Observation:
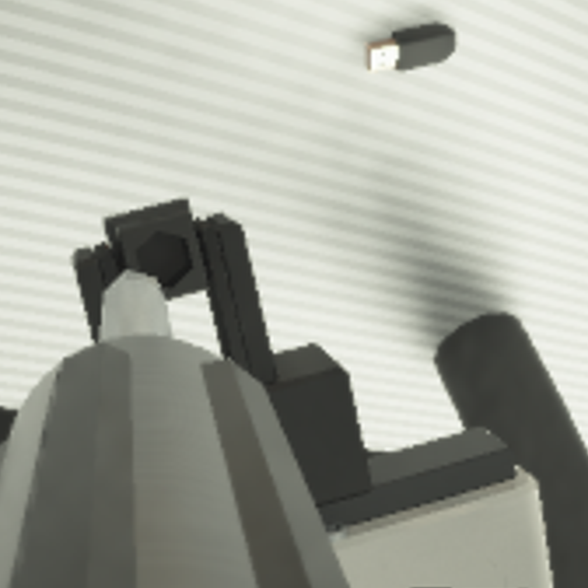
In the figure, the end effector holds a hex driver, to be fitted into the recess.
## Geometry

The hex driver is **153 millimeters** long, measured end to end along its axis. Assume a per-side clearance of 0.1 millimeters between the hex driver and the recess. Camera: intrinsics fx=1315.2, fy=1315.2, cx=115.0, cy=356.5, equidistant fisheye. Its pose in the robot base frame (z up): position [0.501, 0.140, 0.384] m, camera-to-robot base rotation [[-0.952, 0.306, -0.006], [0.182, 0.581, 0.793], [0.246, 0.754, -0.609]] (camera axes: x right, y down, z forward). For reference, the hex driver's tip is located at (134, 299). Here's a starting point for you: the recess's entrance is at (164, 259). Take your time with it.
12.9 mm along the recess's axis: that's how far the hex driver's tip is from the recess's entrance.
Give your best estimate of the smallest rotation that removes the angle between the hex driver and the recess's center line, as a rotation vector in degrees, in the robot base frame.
[4, -3, -3]
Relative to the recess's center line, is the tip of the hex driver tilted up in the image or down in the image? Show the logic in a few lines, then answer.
Tip at (134, 299)
50 mm back along its center line: (138, 380)
If it were straight, that would be at (163, 340)
The difference has a component of 40.5 px down in the image
At about 9.34 px/mm, that's 40.5 / 9.34 = 4.3 mm
Its rear end leans asin(4.3 / 50) = 5° that way, so its tip points up in the image
Answer: Up
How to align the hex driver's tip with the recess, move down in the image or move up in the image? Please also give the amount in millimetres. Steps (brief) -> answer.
Tip at (134, 299), recess at (164, 259)
Gap along the axis ≈ 12.9 mm
Pushed straight in, it lands at (129, 291)
Its miss has a component of 32.3 px down in the image
Scale that way ≈ 6.5 px/mm
Offset = 32.3 / 6.5 = 5.0 mm
Answer: Up, 5.0 mm
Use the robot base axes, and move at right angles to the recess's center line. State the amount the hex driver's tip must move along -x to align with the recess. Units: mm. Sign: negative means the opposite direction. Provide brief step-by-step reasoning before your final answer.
Move right ≈ 5.4 mm, along [-0.95, 0.22, 0.21]
Move down in the image ≈ -5.0 mm, along [0.30, 0.68, 0.67]
x: 5.4 × -0.95 + -5.0 × 0.3 = -6.6 mm
Answer: 6.6
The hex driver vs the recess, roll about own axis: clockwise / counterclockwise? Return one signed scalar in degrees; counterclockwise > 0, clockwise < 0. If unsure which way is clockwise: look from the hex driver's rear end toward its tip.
0
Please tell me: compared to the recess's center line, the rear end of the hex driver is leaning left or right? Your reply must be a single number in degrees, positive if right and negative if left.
-3
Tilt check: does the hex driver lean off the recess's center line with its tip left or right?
Right
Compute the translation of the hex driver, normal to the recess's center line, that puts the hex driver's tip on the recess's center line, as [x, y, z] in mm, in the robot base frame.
[-6.7, -2.2, -2.2]
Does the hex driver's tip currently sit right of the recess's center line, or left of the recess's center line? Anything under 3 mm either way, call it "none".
Left
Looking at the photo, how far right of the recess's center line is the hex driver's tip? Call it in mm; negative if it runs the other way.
-5.4
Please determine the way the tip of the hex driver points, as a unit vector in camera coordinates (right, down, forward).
[0.00, -0.22, 0.98]
